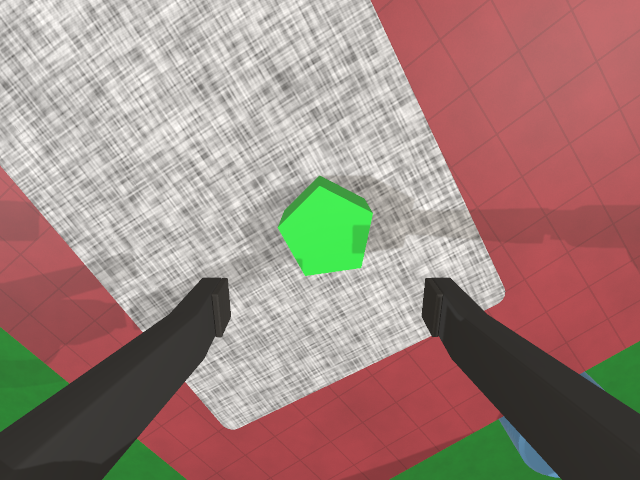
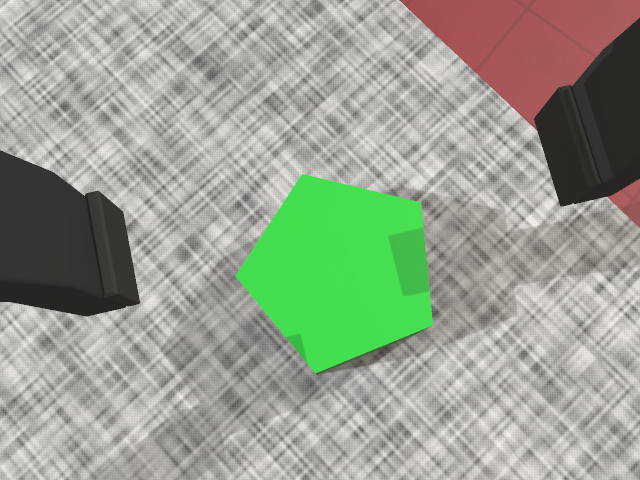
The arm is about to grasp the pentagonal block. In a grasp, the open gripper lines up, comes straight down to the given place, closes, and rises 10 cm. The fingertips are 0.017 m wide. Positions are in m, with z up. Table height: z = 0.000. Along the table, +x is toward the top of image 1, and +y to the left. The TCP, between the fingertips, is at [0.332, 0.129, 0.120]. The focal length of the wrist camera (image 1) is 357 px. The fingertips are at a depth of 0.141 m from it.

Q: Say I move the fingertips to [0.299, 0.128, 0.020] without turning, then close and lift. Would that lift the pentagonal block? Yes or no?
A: No

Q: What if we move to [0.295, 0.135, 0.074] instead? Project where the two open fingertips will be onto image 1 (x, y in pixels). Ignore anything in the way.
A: [244, 319] and [382, 319]

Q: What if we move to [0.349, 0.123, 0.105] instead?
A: [250, 243] and [431, 243]
